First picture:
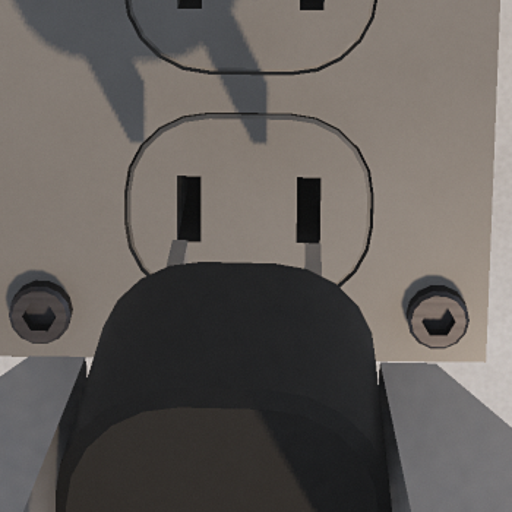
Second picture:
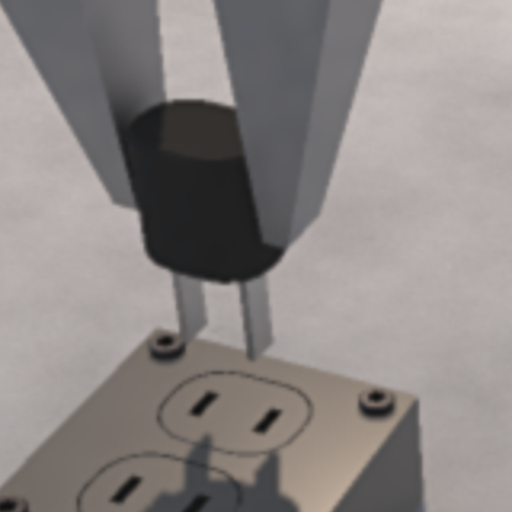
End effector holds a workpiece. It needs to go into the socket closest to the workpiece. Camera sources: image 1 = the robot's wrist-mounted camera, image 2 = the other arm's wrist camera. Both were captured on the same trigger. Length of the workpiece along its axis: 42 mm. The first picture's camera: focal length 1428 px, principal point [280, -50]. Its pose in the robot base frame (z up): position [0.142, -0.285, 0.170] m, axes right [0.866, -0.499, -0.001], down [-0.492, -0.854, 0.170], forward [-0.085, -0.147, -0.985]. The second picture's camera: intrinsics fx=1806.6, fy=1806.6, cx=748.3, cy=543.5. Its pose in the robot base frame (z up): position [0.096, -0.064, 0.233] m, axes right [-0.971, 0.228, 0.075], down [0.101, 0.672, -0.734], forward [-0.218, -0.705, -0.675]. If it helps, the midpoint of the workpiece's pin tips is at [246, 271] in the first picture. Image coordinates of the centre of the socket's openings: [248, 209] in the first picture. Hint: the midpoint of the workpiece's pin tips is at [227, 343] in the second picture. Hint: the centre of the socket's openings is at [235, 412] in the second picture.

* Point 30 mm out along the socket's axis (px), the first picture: [240, 332]
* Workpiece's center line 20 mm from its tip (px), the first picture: [236, 368]
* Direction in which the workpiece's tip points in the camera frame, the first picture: [0.01, -0.18, 0.98]
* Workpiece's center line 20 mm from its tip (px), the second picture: [215, 246]
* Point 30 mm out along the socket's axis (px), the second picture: [214, 272]
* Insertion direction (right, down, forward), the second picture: [-0.08, 0.73, 0.68]
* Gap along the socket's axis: 1.5 cm
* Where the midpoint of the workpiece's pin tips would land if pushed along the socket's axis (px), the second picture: [237, 409]
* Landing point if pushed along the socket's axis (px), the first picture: [249, 217]

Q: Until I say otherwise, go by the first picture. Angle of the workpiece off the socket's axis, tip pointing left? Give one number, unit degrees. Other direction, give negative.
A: -1

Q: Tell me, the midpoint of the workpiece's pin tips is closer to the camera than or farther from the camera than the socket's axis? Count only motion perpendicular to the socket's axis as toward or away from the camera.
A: Farther

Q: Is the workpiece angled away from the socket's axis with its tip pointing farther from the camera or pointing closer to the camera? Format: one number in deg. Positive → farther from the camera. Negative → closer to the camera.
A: -1
